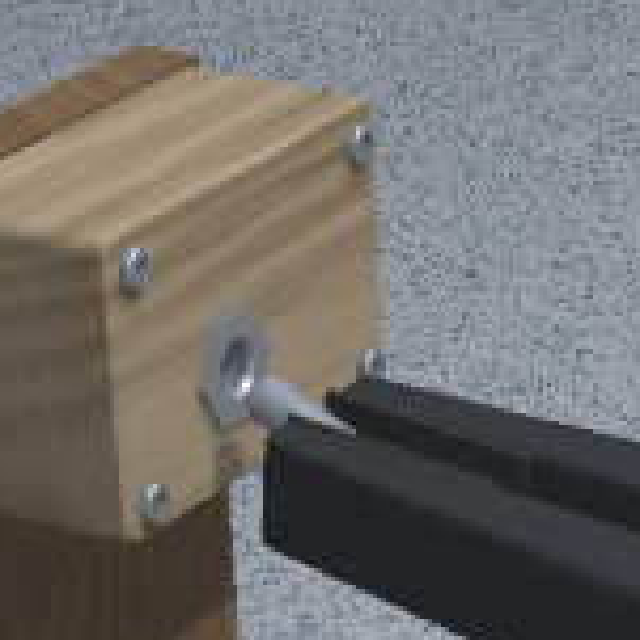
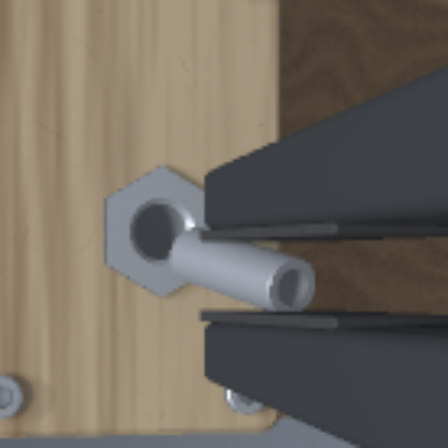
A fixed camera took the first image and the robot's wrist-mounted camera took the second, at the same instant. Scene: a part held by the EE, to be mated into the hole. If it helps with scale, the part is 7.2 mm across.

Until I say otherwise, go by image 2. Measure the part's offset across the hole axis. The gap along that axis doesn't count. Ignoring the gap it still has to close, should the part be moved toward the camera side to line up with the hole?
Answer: Yes
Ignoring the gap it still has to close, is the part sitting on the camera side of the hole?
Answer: No
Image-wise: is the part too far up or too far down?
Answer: Too far down
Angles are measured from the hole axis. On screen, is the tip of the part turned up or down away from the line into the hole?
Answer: up
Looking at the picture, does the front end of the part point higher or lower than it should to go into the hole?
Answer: higher
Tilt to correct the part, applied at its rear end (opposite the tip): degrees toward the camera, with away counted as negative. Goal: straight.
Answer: 17°
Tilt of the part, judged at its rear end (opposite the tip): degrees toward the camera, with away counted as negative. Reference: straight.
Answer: -17°
